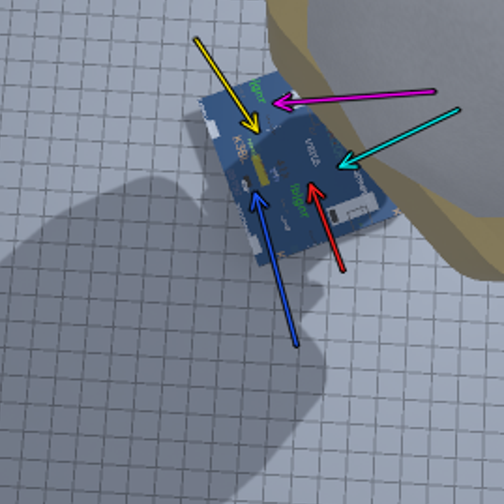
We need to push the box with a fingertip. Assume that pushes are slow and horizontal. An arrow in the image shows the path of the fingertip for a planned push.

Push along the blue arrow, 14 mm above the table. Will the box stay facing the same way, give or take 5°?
No
